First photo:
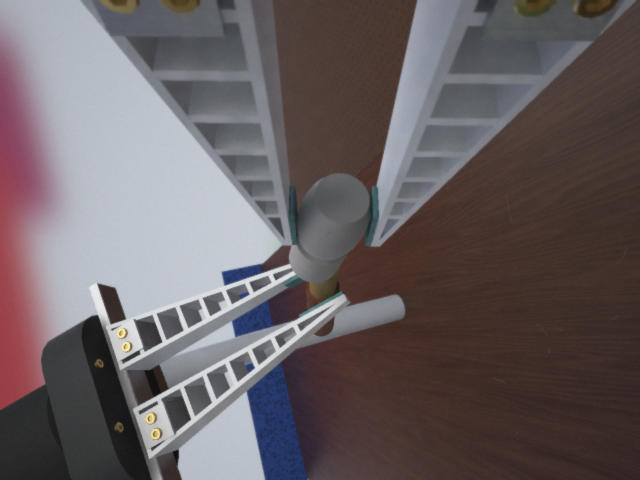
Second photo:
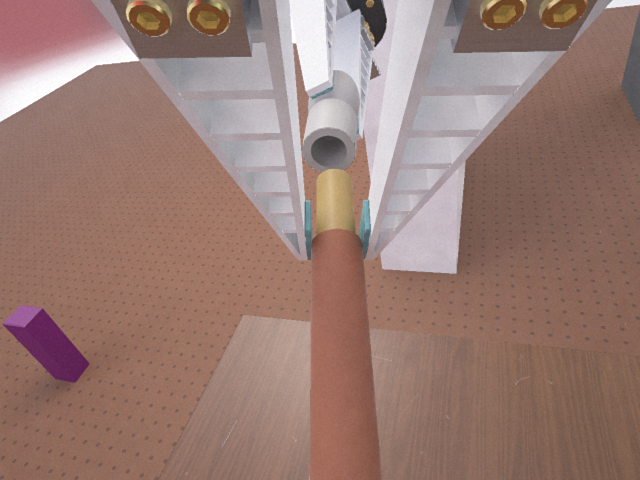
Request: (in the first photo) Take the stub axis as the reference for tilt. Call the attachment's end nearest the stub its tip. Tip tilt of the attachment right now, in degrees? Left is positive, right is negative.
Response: +9°

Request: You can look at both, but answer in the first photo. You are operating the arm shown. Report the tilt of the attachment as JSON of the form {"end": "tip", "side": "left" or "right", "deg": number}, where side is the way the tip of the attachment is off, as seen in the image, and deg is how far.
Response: {"end": "tip", "side": "left", "deg": 9}

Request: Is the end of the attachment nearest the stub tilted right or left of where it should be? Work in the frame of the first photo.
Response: left

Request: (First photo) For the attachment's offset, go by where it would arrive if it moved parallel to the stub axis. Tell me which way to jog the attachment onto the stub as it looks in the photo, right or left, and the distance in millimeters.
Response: Right, 4.3 millimeters

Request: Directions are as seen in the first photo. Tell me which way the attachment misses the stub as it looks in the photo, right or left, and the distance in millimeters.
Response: Left, 4.3 millimeters
